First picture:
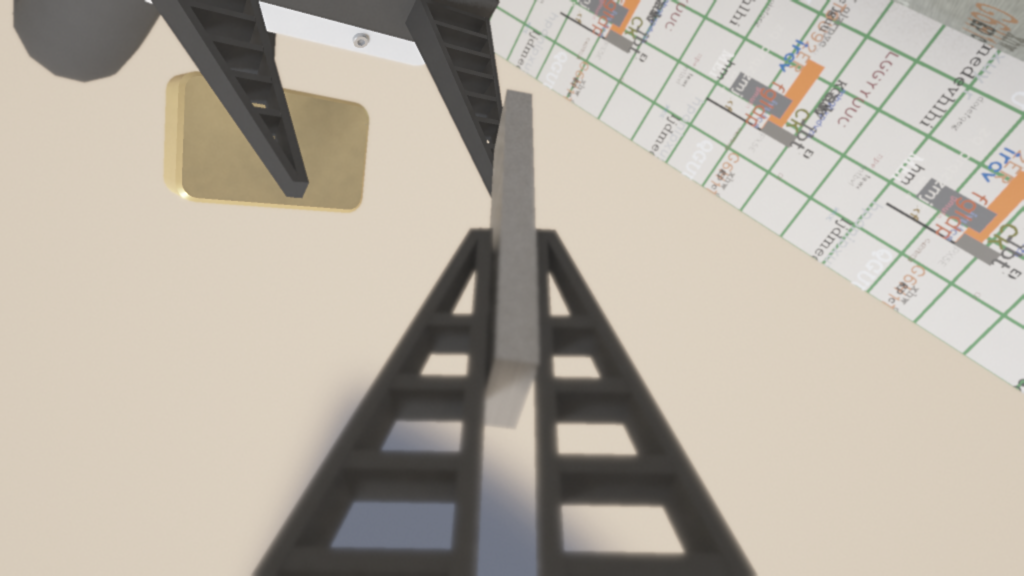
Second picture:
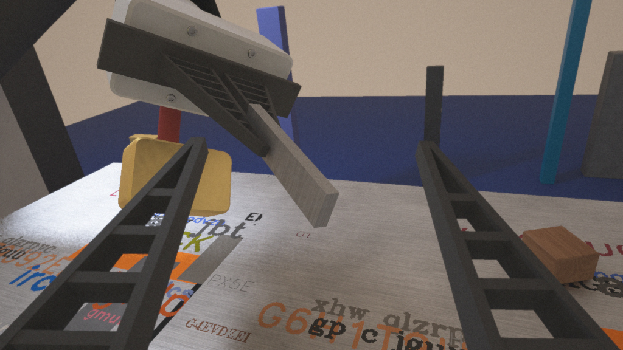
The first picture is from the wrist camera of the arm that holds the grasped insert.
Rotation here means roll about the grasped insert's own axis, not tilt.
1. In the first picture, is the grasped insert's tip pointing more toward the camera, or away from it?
Away
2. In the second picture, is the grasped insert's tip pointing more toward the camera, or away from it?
Toward
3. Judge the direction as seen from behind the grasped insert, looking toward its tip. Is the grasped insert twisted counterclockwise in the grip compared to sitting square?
No
